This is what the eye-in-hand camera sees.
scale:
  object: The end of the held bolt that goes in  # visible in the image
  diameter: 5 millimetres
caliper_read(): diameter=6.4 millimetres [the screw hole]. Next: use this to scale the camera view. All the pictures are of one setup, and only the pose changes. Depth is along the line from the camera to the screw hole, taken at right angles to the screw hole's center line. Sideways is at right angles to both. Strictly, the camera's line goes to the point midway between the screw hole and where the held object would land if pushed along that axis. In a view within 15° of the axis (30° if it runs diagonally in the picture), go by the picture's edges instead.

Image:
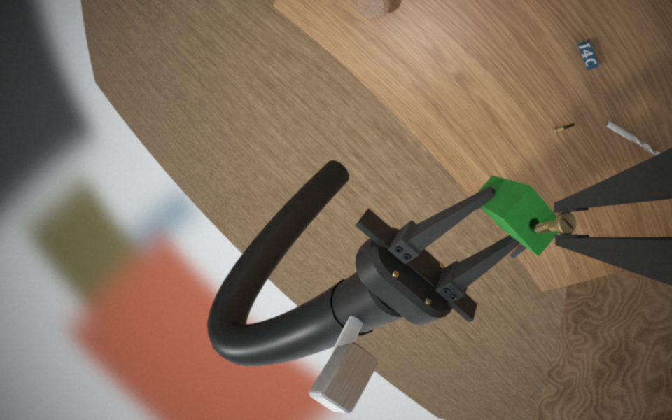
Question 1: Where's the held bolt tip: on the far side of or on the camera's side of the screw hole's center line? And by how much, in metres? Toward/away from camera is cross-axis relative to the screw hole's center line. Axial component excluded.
far side, 0.002 m
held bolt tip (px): [538, 228]
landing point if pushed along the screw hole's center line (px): [537, 227]

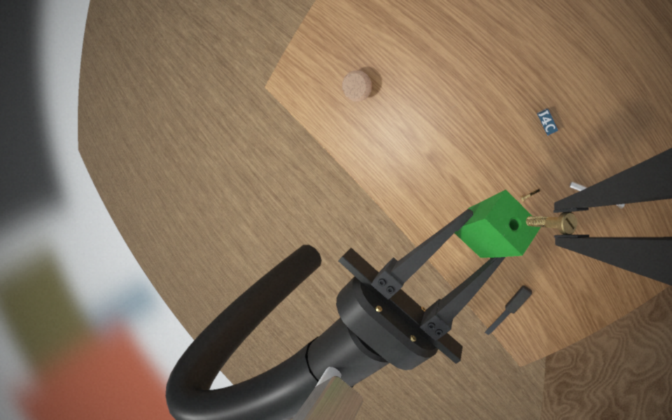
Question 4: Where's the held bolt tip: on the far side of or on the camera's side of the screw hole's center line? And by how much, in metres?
camera's side, 0.001 m
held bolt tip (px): [529, 221]
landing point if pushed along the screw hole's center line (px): [514, 225]

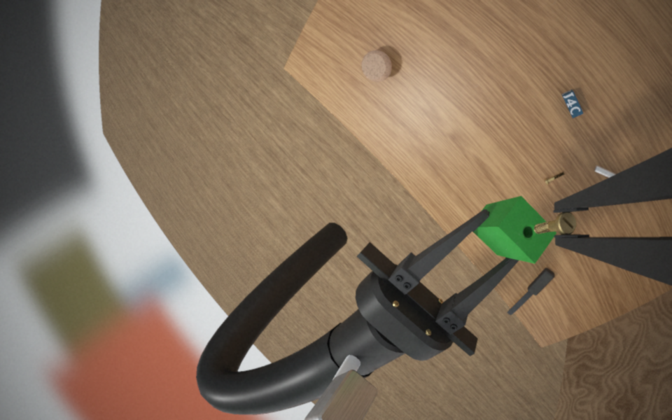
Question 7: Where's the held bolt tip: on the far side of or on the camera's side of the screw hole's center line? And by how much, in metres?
camera's side, 0.001 m
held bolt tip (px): [538, 228]
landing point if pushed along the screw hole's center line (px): [528, 229]

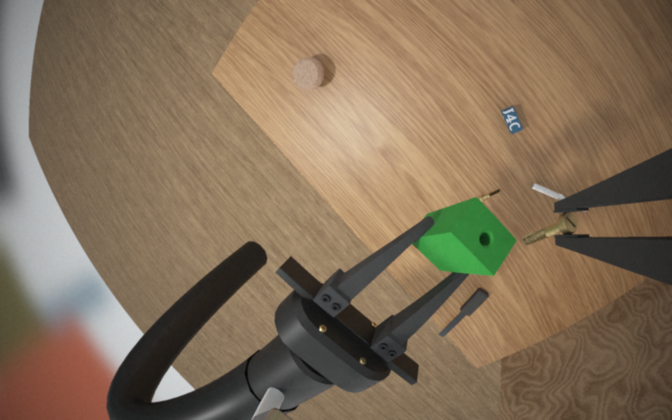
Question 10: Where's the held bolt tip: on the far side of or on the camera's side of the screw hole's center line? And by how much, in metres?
far side, 0.024 m
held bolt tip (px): [526, 240]
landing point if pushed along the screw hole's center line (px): [525, 240]

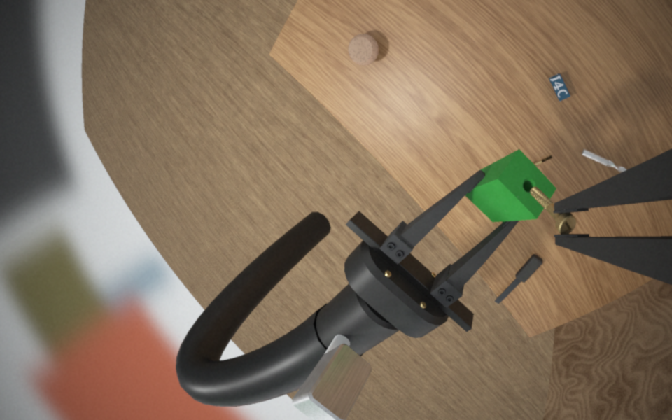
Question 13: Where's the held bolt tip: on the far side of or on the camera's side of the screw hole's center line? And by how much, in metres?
camera's side, 0.003 m
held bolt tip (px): [534, 190]
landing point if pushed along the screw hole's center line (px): [525, 192]

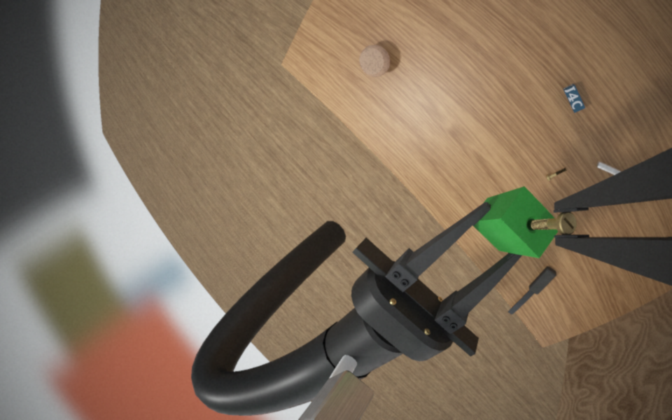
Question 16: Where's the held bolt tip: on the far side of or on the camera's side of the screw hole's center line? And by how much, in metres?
0.000 m
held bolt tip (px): [534, 224]
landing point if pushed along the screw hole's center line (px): [533, 224]

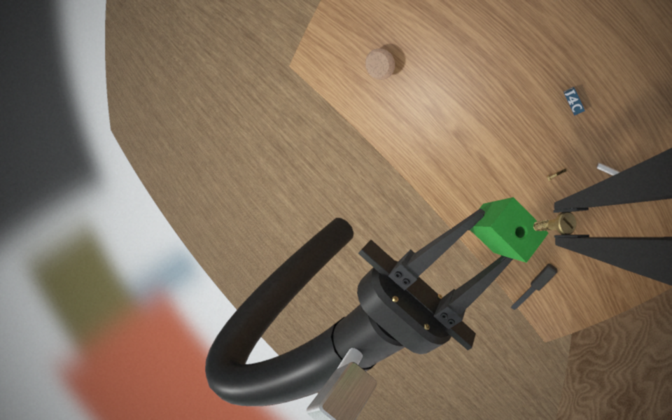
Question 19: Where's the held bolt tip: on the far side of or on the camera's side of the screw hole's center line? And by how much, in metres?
far side, 0.001 m
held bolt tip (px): [537, 226]
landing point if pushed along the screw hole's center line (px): [523, 225]

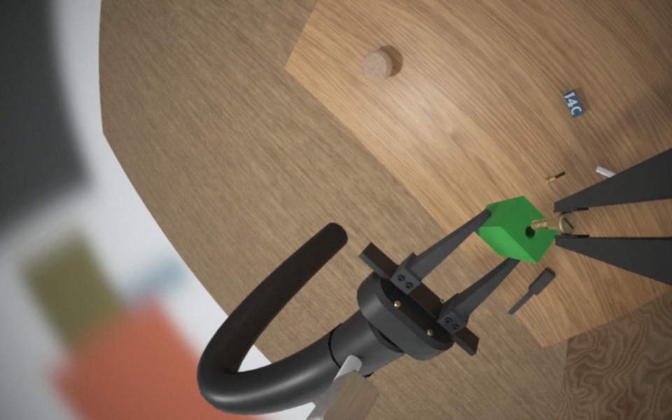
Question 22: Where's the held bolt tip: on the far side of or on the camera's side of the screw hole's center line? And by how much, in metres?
camera's side, 0.004 m
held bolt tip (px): [534, 224]
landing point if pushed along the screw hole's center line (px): [525, 225]
